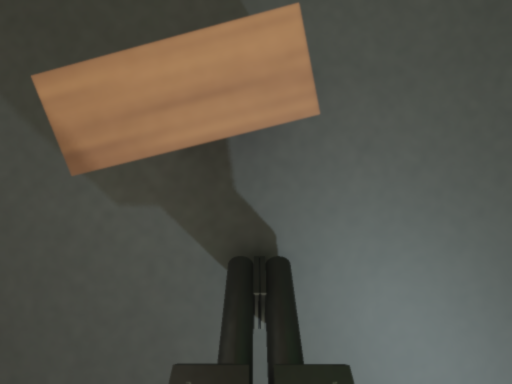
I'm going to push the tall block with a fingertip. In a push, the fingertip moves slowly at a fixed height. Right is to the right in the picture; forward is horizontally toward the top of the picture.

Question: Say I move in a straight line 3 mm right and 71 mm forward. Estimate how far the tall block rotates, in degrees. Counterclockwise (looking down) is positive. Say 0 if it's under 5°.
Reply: 16

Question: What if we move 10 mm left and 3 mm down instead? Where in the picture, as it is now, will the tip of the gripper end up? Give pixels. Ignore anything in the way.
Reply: (235, 268)
